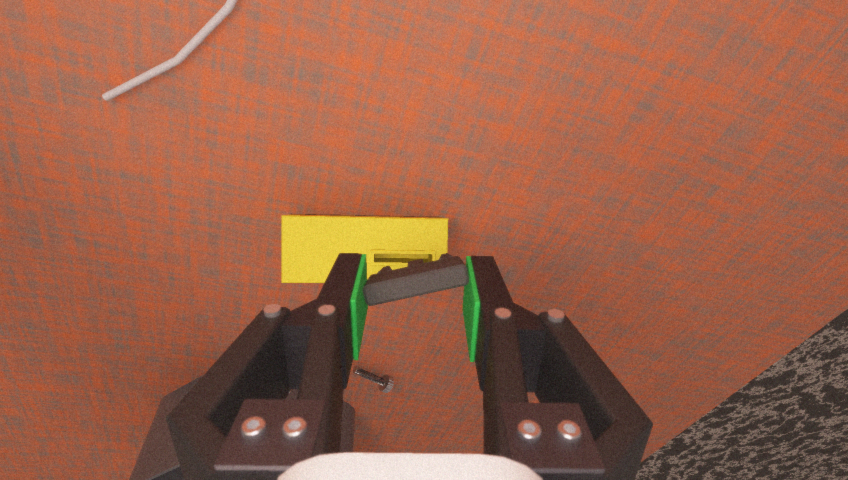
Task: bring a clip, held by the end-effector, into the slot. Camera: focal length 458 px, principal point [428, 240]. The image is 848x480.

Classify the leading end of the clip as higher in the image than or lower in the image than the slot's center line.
Higher
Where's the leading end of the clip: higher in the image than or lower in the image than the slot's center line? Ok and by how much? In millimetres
Higher, 3.5 mm
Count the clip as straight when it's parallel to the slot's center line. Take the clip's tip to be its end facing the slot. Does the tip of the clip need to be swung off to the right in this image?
No.
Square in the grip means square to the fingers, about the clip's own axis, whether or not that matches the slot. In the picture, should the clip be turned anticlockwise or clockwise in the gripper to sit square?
clockwise
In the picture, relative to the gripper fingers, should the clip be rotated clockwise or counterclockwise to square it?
It should be rotated clockwise.
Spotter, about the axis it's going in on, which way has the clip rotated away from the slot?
Counterclockwise
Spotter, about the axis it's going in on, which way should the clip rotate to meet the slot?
Clockwise
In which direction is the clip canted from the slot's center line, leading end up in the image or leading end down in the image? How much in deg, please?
Up, 2°
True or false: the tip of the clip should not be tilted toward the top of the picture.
True
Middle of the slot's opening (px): [403, 258]
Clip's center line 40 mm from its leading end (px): [416, 282]
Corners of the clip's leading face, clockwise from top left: [382, 266], [447, 252], [450, 262], [384, 277]
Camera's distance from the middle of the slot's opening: 25.7 cm
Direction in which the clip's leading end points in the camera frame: [-0.02, -0.11, 0.99]
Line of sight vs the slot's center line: 7°
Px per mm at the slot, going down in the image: 1.8
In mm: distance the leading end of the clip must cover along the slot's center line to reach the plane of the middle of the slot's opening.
Can't tell exactly when looking along the axis: roughly 34 to 61 mm. A side view would settle it.
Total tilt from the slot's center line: 5°
